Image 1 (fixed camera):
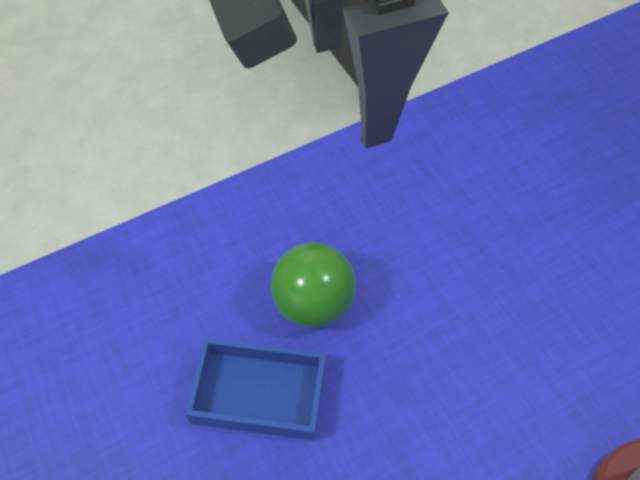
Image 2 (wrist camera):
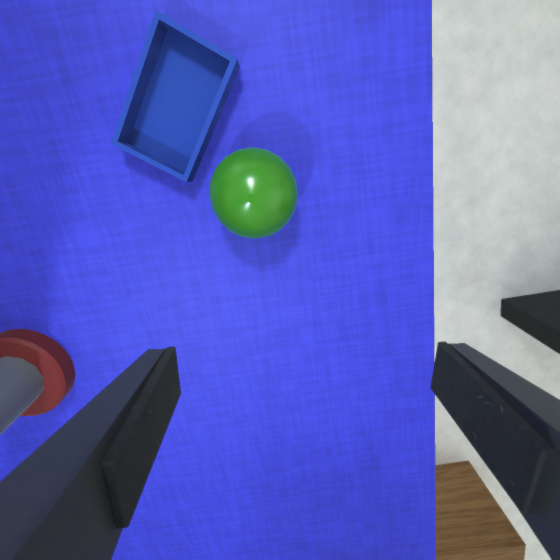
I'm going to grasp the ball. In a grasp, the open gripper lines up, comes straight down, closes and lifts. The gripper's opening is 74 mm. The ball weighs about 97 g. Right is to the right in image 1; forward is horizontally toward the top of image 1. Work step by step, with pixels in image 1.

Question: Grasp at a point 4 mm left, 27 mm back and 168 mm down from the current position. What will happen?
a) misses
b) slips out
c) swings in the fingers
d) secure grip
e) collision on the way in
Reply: Open fingertips: (325, 230) and (357, 308)
Their height above the table: 49 mm
Way in: clear.
The fingers overlap it by 15 mm from their tips.
They meet a corner or a slope.
That's too steep for friction to hold.
Answer: b
